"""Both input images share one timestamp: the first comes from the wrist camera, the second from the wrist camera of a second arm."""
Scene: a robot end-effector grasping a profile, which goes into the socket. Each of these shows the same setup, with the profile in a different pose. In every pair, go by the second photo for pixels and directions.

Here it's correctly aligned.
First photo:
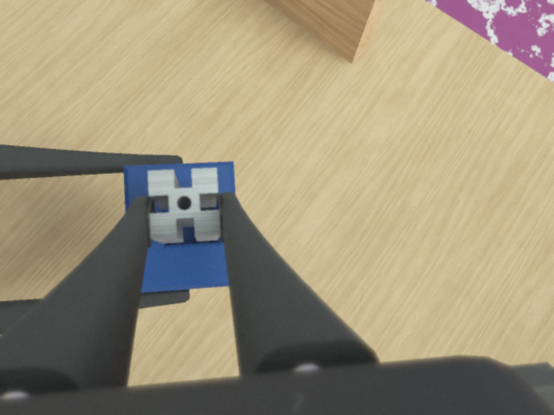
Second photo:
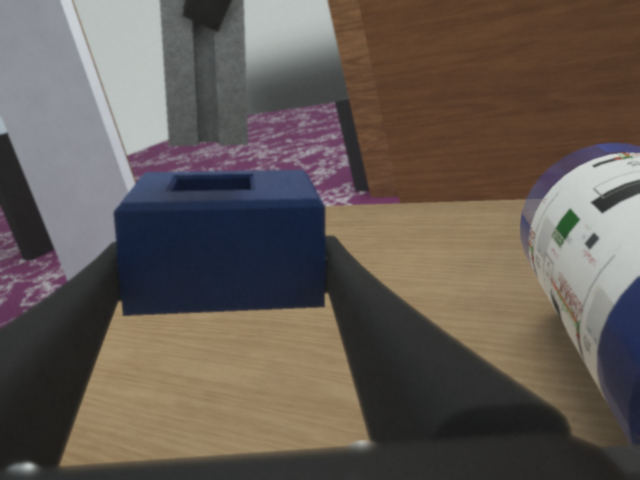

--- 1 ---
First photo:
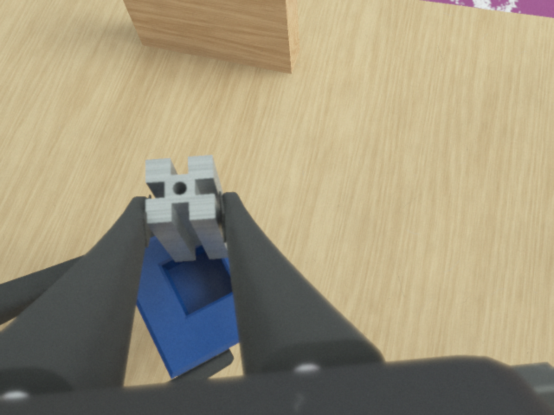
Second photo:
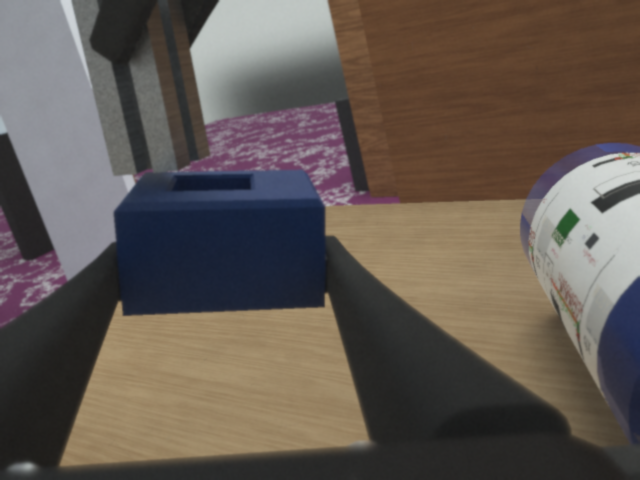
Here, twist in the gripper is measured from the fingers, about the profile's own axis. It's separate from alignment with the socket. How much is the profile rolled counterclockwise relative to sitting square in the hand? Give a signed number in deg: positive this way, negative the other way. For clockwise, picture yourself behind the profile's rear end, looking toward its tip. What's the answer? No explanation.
-1
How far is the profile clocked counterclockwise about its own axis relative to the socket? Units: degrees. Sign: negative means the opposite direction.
-23
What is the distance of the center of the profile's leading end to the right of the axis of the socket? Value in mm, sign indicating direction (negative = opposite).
-13.0
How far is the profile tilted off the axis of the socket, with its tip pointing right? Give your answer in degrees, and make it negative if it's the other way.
8
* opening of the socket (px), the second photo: (212, 182)
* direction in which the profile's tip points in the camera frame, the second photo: [0.14, 0.94, 0.30]
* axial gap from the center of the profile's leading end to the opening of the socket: 3.5 mm

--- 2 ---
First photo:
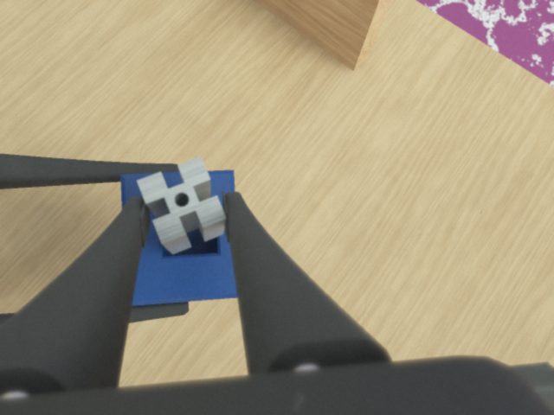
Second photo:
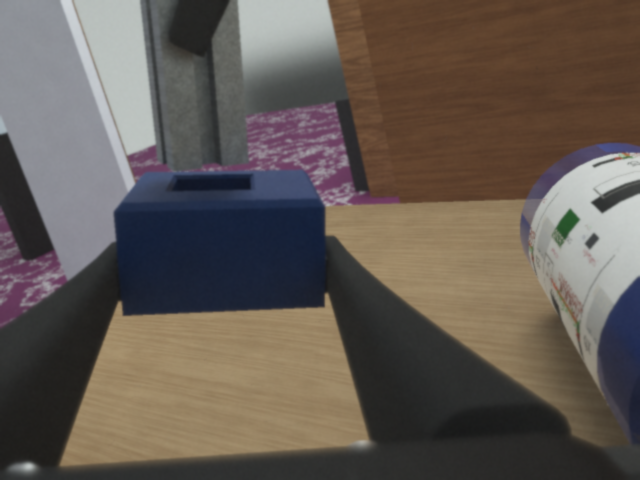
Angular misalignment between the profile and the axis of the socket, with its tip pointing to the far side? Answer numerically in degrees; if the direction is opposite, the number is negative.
0
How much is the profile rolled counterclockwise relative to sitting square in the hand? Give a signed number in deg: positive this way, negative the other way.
19
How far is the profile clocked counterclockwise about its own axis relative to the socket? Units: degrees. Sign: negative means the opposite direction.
19
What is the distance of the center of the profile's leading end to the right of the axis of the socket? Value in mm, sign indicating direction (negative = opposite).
-2.5
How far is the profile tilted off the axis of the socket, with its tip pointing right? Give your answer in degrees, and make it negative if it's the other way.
2
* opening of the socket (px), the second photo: (212, 182)
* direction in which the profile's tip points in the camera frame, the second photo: [0.03, 0.96, 0.29]
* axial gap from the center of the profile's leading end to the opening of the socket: 5.6 mm

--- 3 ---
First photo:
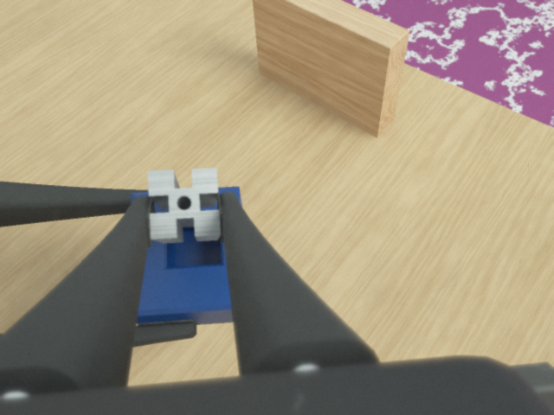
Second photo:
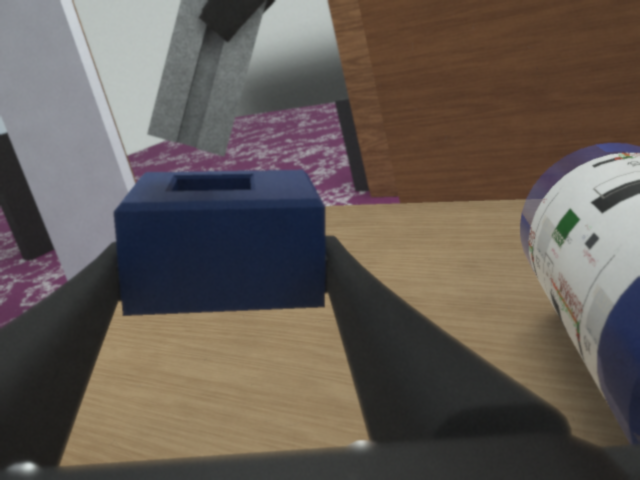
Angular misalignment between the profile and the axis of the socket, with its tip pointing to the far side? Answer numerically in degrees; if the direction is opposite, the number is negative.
-6
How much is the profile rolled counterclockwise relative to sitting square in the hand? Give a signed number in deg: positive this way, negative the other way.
0
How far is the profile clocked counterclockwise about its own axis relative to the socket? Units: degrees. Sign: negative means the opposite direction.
1
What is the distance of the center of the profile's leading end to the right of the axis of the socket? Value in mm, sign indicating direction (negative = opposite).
-6.0
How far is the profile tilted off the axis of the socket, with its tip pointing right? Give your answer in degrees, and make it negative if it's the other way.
-17
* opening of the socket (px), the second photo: (212, 182)
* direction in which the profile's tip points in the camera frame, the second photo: [-0.28, 0.95, 0.13]
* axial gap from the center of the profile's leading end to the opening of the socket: 10.3 mm
